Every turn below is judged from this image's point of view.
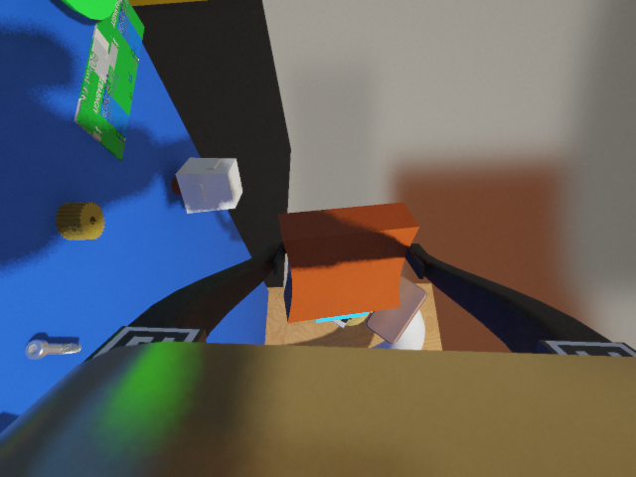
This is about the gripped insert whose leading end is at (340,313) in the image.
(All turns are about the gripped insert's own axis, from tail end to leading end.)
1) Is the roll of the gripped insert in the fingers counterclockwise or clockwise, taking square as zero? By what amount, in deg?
Counterclockwise, 12.2°
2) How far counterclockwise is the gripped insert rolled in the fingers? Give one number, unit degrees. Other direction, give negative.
12.2
